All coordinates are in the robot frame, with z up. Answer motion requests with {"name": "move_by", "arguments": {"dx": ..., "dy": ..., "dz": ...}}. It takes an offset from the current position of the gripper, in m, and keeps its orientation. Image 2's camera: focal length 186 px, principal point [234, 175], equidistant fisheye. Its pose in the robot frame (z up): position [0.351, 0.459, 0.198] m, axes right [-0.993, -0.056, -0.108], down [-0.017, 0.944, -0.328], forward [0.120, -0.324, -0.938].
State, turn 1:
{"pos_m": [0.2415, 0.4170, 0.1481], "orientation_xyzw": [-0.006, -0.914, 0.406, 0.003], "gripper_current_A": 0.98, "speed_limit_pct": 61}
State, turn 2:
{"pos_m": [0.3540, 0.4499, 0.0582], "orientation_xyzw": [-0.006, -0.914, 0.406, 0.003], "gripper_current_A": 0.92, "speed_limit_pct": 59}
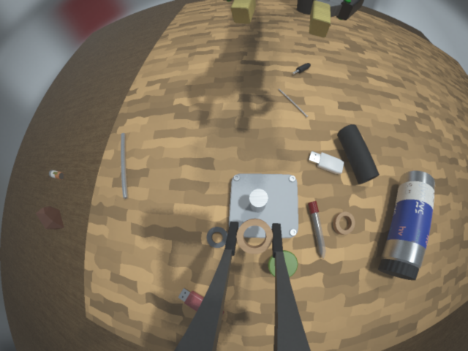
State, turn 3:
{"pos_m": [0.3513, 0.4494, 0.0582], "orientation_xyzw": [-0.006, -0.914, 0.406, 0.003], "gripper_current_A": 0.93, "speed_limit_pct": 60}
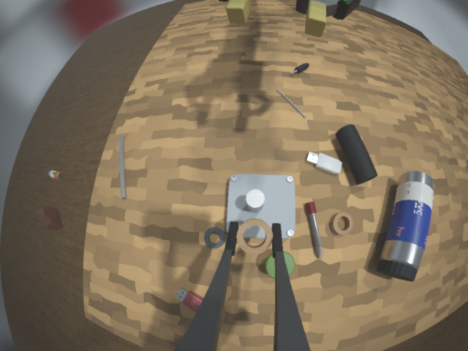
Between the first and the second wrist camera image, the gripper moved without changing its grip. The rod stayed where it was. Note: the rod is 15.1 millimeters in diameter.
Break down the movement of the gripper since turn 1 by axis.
[0.1098, 0.0324, -0.0899]
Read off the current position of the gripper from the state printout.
[0.3513, 0.4494, 0.0582]
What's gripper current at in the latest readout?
0.93 A
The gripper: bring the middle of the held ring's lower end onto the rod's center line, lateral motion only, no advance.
{"name": "move_by", "arguments": {"dx": 0.0005, "dy": -0.0300, "dz": 0.0000}}
